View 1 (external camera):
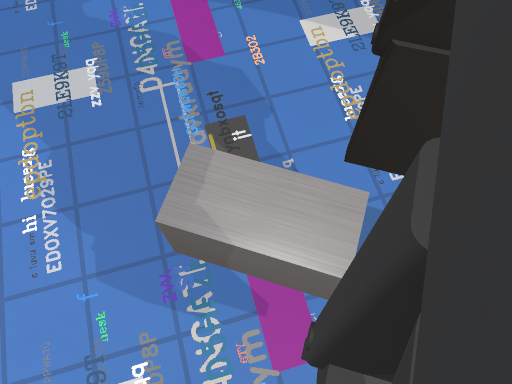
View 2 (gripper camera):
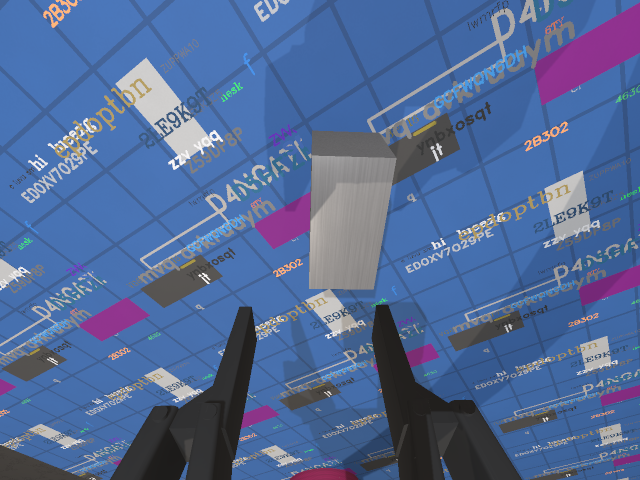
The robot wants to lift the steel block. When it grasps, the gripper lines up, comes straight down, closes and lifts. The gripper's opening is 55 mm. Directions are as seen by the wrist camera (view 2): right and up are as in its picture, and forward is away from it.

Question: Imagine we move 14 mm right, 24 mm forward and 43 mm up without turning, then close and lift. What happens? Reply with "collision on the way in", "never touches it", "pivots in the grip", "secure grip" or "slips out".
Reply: secure grip

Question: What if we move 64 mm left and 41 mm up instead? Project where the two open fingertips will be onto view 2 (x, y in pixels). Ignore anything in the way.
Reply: [114, 235] and [234, 234]

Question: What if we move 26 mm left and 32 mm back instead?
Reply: [162, 348] and [316, 345]

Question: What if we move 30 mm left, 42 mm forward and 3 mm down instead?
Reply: [218, 309] and [311, 308]

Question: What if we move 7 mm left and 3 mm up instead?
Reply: [239, 317] and [359, 315]
